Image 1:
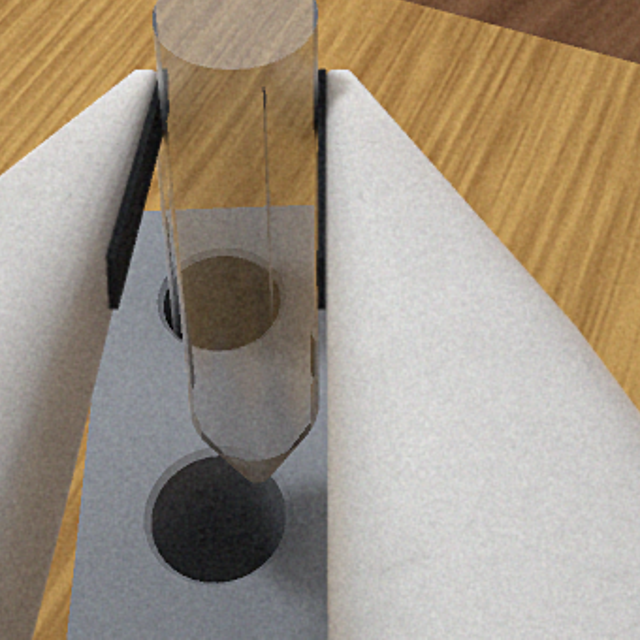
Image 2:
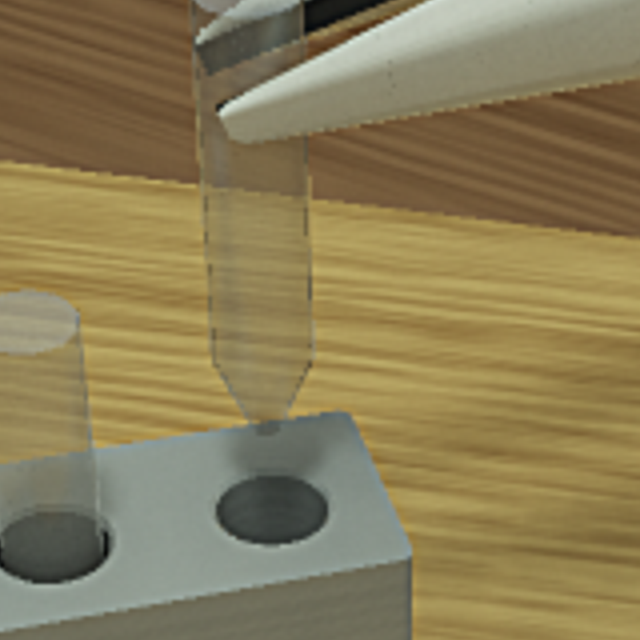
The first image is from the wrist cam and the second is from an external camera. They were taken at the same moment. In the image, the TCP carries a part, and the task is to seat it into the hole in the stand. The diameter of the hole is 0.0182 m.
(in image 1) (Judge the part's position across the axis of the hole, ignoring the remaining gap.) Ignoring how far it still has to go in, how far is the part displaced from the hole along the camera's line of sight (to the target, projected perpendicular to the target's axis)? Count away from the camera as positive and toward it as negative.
-1 mm
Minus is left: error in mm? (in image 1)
6 mm
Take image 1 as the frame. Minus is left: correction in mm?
-6 mm
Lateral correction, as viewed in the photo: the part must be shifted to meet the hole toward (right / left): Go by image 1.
Left
